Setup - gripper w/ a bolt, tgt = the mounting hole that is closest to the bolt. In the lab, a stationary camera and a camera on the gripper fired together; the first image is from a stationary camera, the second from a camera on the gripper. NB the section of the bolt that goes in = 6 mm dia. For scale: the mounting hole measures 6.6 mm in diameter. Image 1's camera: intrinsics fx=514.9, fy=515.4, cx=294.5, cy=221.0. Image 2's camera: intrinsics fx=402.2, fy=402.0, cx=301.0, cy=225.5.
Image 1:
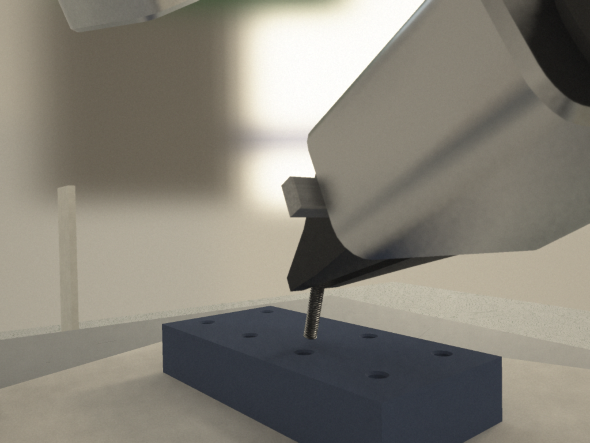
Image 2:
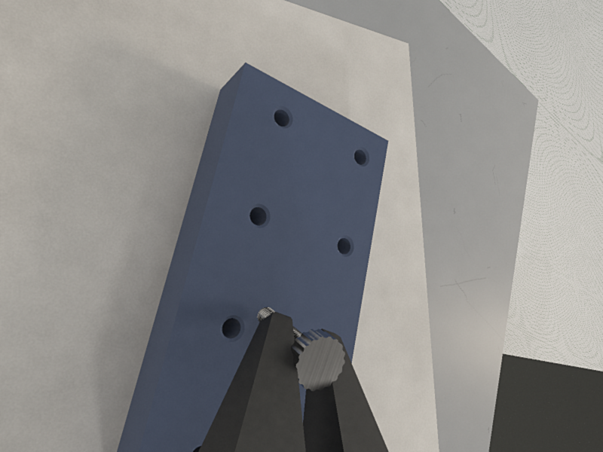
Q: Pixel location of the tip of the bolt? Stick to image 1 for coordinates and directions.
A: (309, 336)
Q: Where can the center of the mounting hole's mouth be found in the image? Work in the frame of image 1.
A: (304, 352)
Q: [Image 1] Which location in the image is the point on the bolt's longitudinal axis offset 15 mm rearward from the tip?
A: (315, 304)
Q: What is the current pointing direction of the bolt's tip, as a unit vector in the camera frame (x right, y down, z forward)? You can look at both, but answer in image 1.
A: [-0.14, 0.97, 0.21]
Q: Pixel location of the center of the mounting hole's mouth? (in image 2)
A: (232, 328)
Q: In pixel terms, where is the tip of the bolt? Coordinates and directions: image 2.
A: (265, 315)
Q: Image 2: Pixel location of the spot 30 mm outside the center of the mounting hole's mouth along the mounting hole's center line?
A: (276, 341)
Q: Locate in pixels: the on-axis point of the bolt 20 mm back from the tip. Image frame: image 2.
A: (291, 338)
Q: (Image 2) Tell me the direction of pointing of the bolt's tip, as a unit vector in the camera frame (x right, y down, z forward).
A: [-0.46, -0.14, 0.88]
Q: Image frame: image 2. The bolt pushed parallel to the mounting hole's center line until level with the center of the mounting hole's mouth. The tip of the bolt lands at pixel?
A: (260, 314)
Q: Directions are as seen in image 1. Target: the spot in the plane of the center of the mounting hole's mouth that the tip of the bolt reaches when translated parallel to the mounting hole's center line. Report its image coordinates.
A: (310, 345)
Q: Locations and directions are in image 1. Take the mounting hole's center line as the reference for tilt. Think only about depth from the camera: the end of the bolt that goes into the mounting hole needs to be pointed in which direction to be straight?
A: Toward the camera
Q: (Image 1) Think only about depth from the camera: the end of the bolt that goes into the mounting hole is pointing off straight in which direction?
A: Away from the camera
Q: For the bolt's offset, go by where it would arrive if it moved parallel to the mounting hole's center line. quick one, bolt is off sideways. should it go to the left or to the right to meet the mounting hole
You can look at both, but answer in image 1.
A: to the left
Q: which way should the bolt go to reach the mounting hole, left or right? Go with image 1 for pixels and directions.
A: left
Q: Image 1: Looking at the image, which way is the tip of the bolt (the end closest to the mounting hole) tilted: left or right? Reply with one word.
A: left
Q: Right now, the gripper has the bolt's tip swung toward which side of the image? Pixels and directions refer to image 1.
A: Left
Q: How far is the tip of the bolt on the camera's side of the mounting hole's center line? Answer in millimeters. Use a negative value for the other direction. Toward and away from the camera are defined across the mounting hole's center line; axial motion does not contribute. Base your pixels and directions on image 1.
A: -10.5
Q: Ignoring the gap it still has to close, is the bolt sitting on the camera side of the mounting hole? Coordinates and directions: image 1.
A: No
